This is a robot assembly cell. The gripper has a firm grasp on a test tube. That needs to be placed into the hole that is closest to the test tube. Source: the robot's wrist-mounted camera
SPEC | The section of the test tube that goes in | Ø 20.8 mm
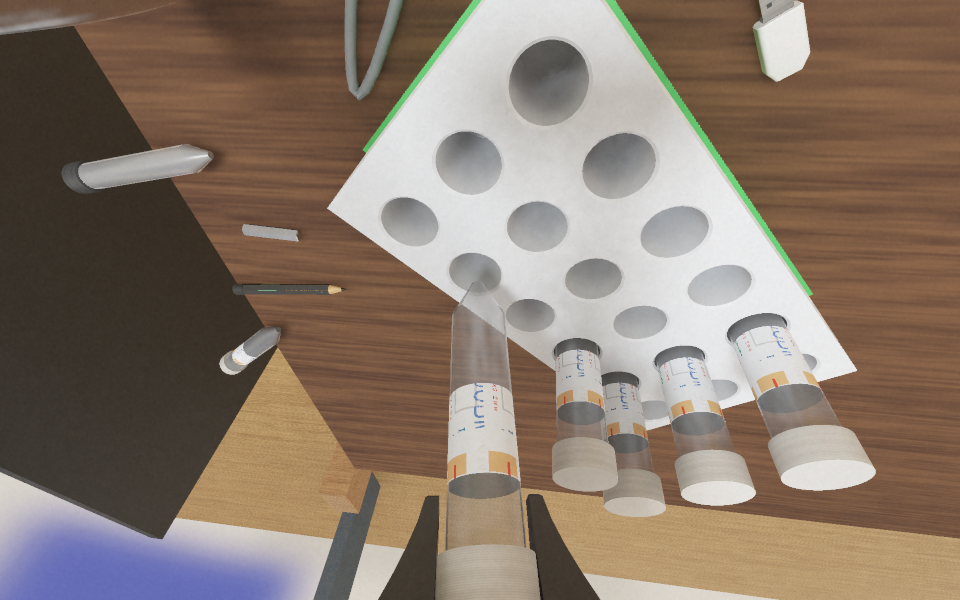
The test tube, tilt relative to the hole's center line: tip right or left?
left

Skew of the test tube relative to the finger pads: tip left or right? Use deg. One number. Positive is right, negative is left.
0

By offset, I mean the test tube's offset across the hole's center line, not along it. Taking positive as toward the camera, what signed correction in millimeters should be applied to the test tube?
+3.5 mm

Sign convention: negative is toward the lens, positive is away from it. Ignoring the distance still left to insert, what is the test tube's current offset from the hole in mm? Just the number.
3.5
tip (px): [477, 285]
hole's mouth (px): [474, 275]
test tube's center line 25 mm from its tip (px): [478, 330]
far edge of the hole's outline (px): [471, 293]
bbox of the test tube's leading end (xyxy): [471, 280, 483, 289]
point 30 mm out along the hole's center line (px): [464, 329]
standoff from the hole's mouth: 2.1 mm
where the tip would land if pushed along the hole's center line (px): [477, 282]
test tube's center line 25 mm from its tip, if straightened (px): [469, 330]
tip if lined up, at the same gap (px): [474, 278]
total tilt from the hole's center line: 8 deg
